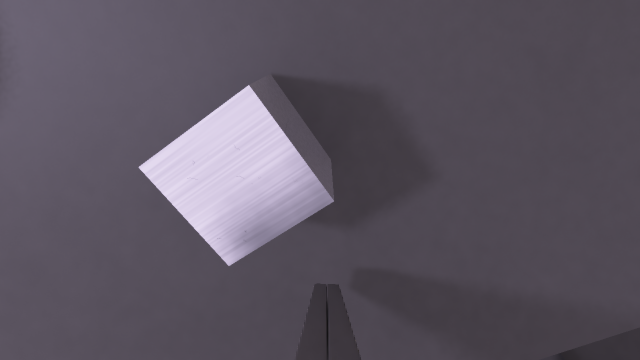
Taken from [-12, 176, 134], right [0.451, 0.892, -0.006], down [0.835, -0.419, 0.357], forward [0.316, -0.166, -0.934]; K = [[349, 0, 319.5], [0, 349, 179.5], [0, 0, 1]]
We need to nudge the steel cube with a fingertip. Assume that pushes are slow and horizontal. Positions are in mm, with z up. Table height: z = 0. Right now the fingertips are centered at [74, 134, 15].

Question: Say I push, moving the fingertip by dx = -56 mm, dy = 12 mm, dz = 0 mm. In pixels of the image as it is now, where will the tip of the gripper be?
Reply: [286, 165]

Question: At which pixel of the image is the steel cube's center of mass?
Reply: [251, 162]

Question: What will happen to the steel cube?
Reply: It slides, and turns counterclockwise by about 15° (seen from above).
